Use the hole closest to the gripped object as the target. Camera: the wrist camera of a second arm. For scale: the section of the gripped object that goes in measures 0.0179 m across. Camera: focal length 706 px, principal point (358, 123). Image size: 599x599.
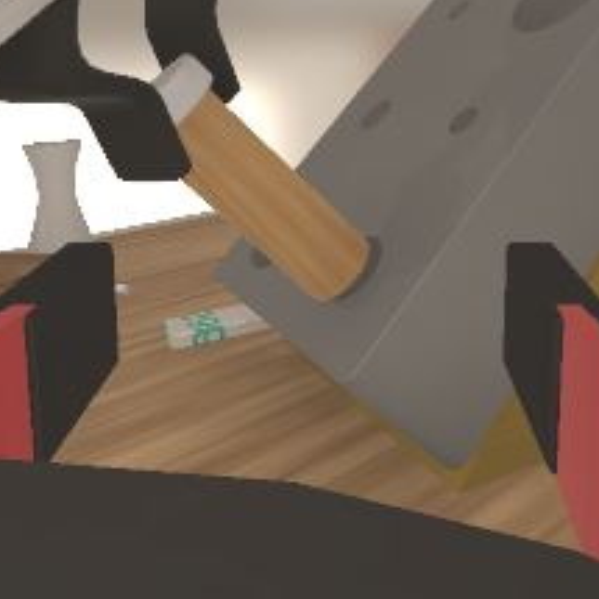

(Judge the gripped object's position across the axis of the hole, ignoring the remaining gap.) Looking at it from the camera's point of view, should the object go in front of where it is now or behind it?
behind

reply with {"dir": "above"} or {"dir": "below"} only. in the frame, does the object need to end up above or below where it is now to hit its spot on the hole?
{"dir": "above"}
